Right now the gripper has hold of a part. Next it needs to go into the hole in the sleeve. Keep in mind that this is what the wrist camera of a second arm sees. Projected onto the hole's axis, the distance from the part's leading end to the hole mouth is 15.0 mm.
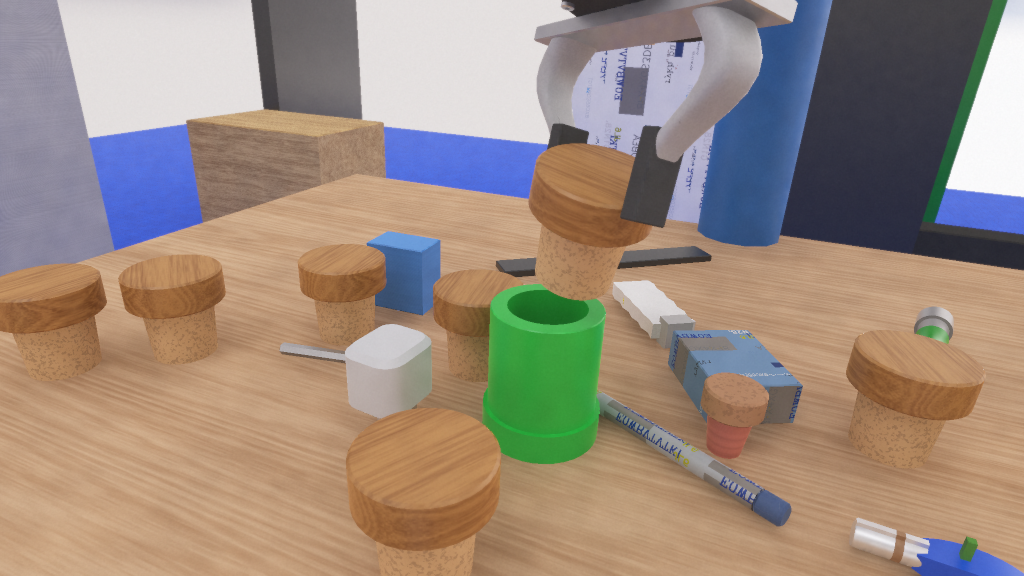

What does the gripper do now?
Swing the part's tail end 8 deg to the left and 14 deg away from the viewer, pivoting on its bottom. Move the part 9 mm to the left and 2 mm away from the viewer. Then push it straight in.
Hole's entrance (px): [547, 306]
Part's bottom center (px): [572, 275]
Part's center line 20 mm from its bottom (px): [584, 233]
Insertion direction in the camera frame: [-0.04, 0.92, 0.39]
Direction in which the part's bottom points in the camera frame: [-0.15, 0.78, 0.61]
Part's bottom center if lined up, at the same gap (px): [550, 272]
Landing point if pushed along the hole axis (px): [569, 310]
